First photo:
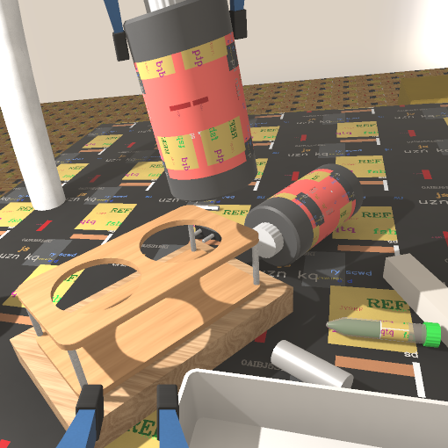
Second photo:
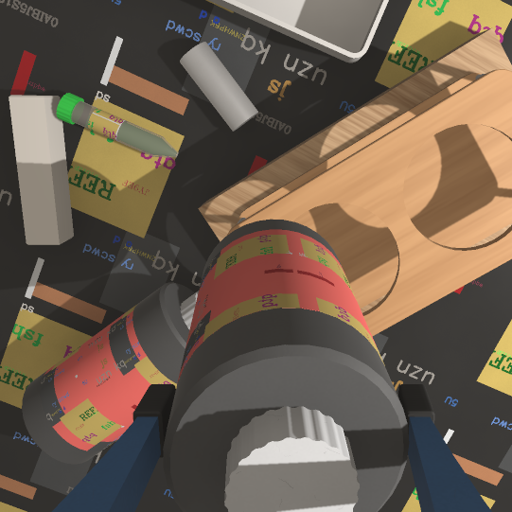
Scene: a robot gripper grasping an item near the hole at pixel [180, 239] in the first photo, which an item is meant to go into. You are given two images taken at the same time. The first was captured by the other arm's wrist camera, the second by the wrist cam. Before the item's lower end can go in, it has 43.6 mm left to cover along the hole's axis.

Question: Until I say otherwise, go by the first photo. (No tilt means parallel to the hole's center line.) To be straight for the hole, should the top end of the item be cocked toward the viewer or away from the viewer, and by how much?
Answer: Toward the viewer, 3°

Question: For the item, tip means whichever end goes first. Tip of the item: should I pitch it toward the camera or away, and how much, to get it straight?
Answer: Away, 3°

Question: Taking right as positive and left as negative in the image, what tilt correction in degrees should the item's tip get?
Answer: -7°

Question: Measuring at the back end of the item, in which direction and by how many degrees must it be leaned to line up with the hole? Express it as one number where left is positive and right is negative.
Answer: -7°

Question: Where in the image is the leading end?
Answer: (214, 183)

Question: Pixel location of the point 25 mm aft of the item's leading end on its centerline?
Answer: (206, 150)

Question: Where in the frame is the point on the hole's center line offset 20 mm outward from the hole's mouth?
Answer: (176, 217)

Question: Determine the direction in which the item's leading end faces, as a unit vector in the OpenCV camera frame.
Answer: [0.28, 0.83, 0.48]

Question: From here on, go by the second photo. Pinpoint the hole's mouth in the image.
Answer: (337, 263)

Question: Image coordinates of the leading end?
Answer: (273, 285)

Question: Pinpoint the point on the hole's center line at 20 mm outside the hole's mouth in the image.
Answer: (338, 275)

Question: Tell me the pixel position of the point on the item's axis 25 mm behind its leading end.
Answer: (275, 309)

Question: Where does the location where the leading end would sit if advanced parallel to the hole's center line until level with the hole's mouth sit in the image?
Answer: (280, 258)

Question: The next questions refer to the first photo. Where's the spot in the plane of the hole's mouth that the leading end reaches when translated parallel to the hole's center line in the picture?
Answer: (218, 234)

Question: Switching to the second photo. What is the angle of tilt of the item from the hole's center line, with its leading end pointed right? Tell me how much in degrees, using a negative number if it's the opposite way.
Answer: -7

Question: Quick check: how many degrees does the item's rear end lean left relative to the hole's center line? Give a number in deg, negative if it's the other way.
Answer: -7
